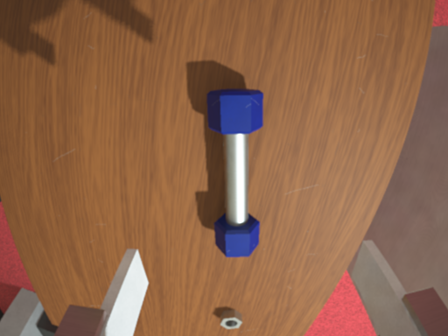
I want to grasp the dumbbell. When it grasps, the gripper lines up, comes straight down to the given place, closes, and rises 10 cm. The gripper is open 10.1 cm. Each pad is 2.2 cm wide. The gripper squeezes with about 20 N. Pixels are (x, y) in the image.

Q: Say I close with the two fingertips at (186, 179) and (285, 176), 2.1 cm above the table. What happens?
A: It's held firmly, and lifts cleanly.
